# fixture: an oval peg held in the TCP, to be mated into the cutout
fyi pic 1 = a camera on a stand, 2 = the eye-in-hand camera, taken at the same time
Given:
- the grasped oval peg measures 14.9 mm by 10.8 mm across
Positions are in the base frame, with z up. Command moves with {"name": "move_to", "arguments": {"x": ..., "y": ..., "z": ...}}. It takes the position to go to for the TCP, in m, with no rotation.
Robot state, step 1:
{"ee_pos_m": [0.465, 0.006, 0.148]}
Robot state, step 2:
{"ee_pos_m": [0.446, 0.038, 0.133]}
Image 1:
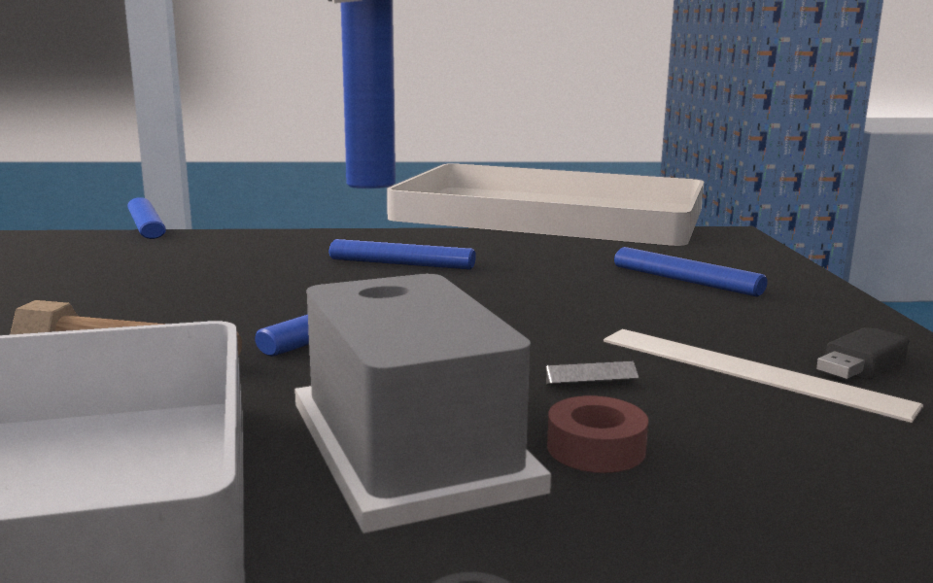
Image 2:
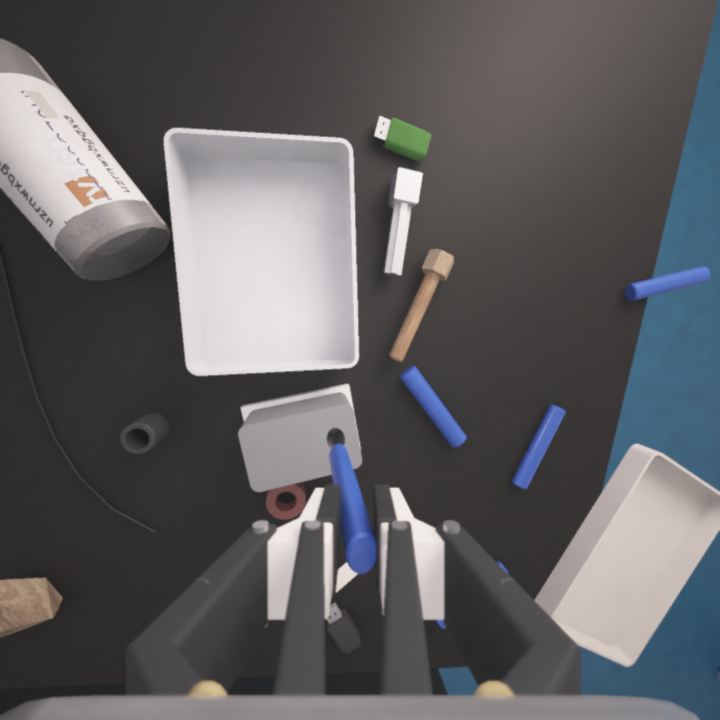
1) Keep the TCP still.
{"name": "move_to", "arguments": {"x": 0.446, "y": 0.038, "z": 0.133}}
